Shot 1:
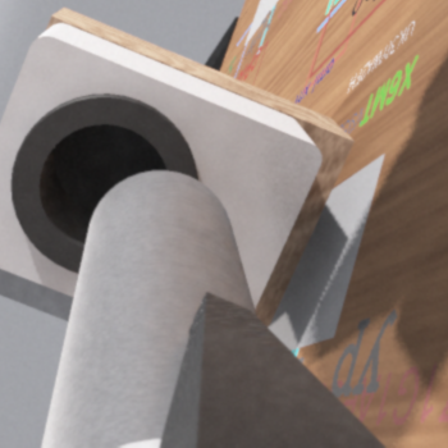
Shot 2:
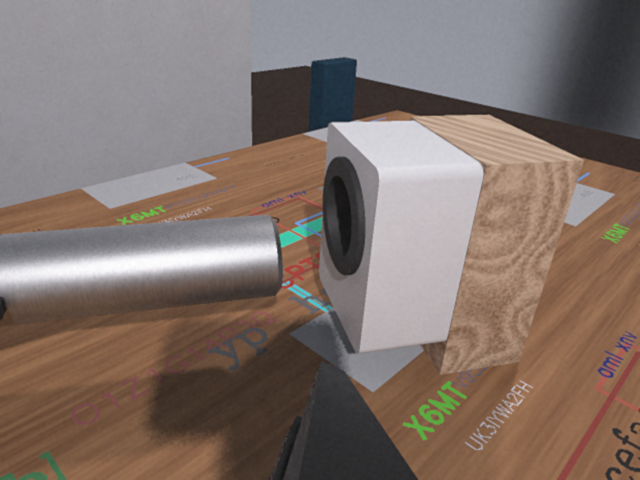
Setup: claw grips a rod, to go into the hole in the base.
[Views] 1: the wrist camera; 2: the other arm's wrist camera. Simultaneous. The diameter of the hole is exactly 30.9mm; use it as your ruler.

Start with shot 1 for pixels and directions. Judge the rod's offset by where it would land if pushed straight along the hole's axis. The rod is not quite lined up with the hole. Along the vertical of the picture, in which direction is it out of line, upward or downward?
Downward
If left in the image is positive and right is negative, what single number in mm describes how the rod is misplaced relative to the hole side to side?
-13 mm
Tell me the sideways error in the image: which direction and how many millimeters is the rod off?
Right, 13 mm
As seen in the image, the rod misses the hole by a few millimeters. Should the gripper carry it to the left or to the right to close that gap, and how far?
To the left, 13 mm
